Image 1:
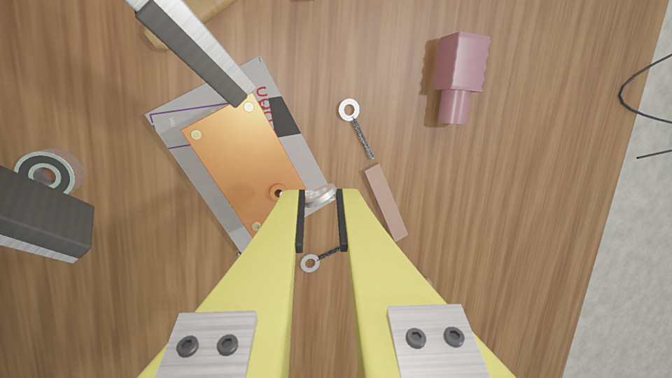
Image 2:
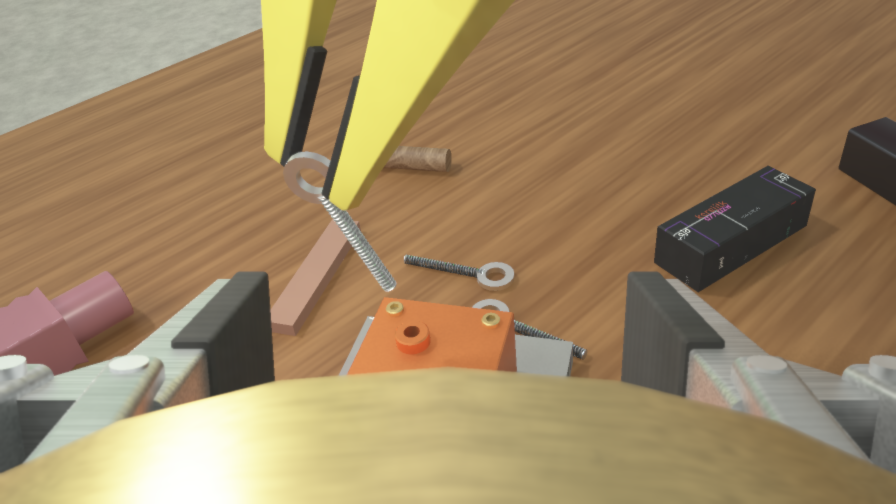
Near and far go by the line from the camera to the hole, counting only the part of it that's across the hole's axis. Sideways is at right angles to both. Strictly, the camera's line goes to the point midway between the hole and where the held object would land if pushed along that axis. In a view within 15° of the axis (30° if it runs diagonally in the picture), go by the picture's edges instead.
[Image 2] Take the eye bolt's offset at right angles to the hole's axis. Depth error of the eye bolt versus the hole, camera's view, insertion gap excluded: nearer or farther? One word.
nearer

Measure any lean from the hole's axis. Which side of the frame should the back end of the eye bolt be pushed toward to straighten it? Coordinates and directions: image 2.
Right

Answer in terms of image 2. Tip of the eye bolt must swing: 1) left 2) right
1

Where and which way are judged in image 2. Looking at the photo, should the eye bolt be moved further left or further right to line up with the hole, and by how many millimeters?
Further right, 3 mm

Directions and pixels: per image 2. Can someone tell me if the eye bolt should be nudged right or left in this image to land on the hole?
It should be nudged right.

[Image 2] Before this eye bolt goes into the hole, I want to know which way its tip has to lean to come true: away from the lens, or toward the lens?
Away from the lens

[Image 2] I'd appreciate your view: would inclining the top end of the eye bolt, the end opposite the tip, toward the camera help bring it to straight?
Yes
